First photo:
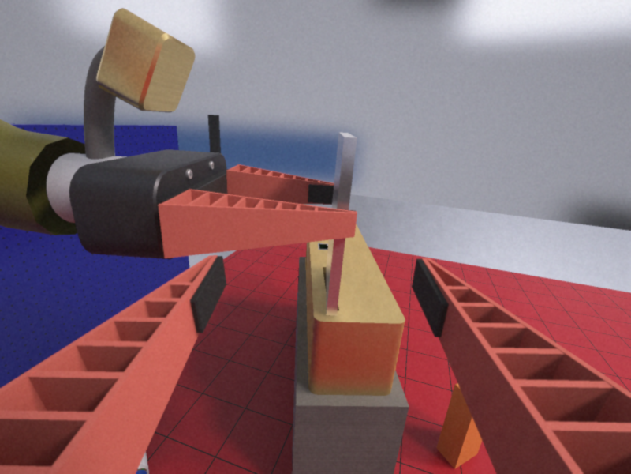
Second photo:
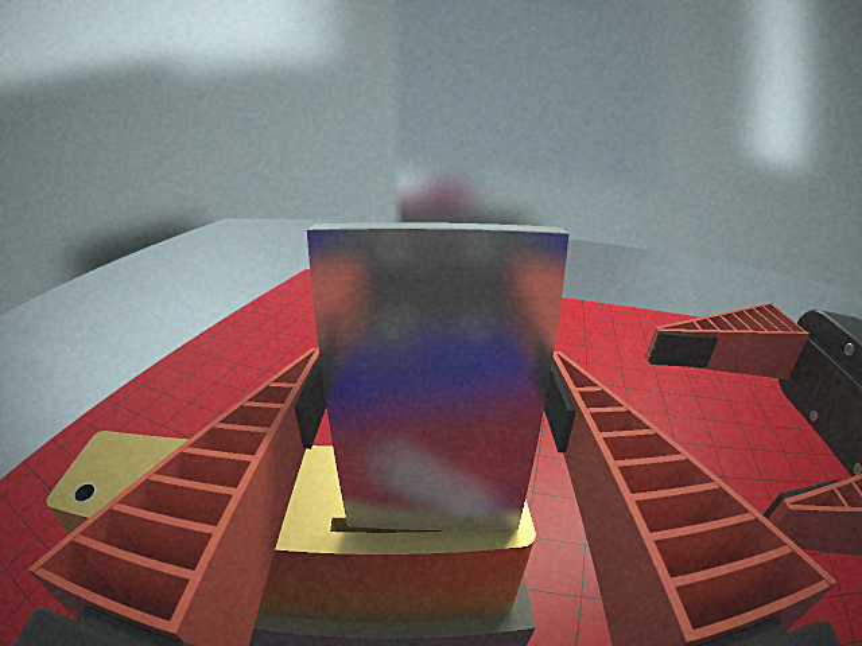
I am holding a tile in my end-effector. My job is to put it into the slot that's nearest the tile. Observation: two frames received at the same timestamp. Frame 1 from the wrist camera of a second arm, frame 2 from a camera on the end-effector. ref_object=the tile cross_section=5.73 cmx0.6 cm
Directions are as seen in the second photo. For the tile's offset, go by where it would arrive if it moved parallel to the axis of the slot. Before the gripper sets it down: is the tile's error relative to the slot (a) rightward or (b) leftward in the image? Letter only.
a

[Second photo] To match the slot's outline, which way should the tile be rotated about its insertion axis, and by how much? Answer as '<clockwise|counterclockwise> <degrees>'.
counterclockwise 4

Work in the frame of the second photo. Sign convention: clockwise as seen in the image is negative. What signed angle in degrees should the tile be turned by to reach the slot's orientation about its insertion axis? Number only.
4
